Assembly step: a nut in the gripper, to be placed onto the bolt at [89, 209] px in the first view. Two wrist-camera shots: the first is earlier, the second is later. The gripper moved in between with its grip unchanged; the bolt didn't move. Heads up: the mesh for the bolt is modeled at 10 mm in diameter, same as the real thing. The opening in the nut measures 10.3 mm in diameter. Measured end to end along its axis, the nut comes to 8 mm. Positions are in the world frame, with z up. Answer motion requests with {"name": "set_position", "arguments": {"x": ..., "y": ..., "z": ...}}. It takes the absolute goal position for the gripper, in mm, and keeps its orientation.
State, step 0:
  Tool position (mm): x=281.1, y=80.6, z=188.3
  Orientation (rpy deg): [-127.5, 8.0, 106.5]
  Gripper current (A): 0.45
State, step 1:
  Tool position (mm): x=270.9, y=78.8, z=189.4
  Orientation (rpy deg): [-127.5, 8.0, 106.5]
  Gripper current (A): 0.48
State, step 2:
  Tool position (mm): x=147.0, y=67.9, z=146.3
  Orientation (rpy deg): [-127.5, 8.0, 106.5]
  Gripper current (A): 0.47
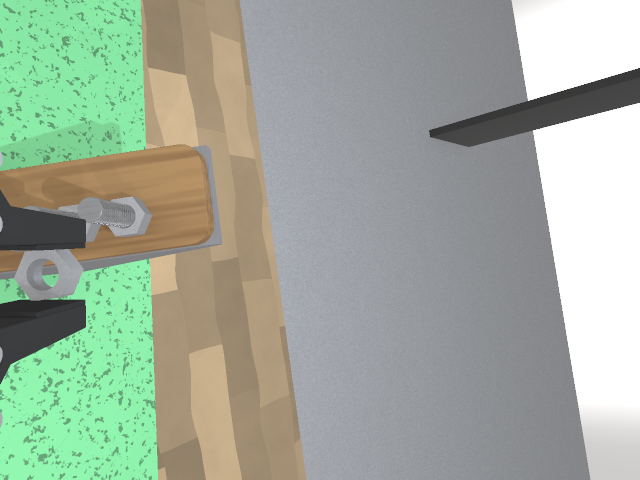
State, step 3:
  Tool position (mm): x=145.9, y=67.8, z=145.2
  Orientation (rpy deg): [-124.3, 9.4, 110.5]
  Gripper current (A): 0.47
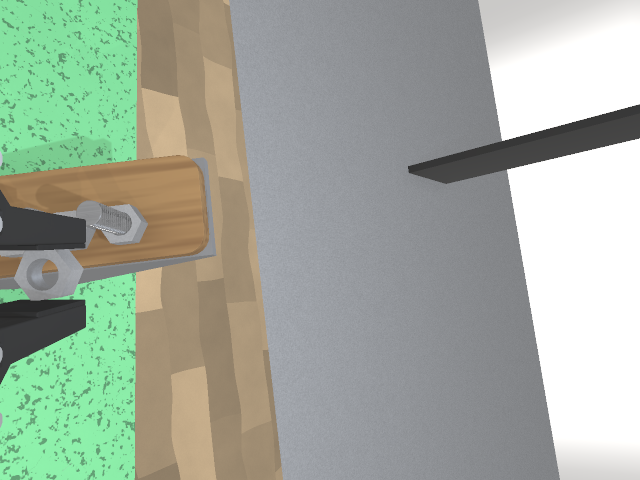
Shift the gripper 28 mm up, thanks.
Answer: {"name": "set_position", "arguments": {"x": 145.9, "y": 67.8, "z": 173.2}}
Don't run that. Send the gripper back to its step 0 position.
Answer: {"name": "set_position", "arguments": {"x": 281.1, "y": 80.6, "z": 188.3}}
